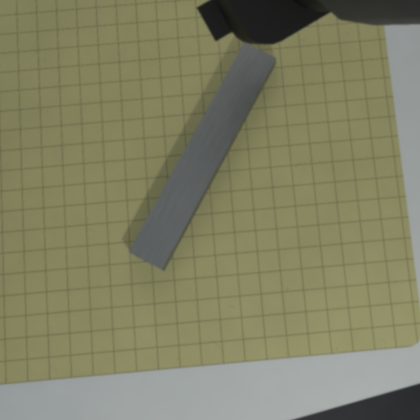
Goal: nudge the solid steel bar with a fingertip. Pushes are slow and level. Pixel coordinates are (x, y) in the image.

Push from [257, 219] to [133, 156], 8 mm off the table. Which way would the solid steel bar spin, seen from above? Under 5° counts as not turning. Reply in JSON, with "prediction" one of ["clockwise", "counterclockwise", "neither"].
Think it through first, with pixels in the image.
In the image, it goes mostly left.
The center of mass is at [204, 154].
The push's line passes below the center of mass.
Pushing left, below the center of mass, turns it clockwise.
Answer: {"prediction": "clockwise"}
